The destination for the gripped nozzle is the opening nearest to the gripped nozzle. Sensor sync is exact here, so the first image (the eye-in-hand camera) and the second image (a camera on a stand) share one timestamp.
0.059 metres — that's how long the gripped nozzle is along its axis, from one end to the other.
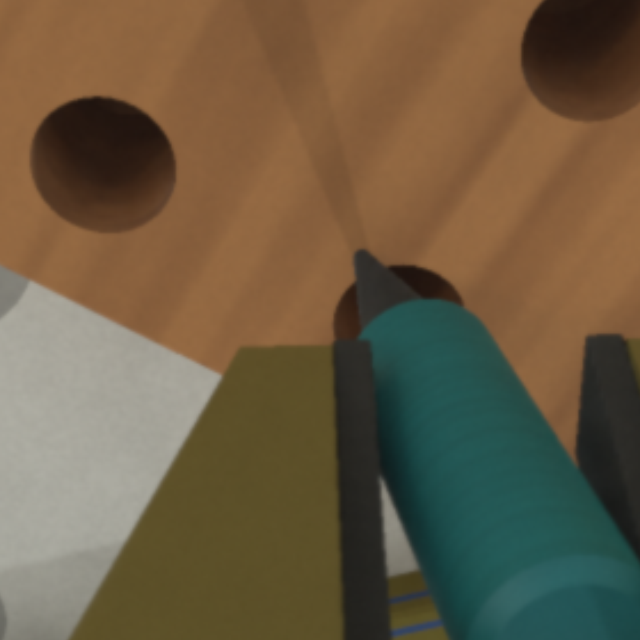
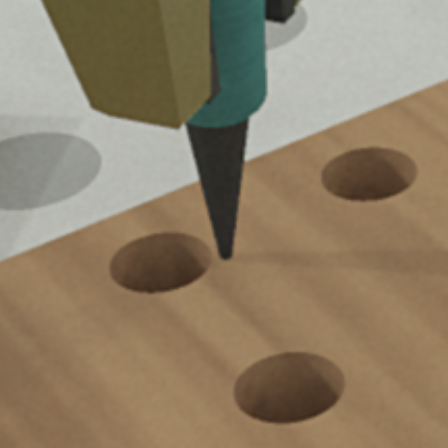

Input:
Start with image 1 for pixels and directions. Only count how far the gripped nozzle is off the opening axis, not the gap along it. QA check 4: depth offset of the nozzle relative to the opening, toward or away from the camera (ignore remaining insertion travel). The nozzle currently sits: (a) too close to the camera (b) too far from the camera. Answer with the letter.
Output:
a
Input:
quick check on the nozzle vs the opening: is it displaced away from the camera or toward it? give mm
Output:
toward the camera, 6.4 mm
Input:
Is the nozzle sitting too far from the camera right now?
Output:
No
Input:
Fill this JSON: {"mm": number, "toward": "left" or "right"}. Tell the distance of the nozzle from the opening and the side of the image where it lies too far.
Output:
{"mm": 2.6, "toward": "left"}
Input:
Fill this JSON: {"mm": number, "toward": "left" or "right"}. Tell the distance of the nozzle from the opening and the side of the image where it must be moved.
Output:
{"mm": 2.6, "toward": "right"}
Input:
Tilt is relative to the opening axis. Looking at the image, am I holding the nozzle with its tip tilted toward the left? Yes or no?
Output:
Yes
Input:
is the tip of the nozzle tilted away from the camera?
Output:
yes
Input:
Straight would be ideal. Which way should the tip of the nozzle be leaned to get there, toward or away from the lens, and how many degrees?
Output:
Toward the lens, 8.0°
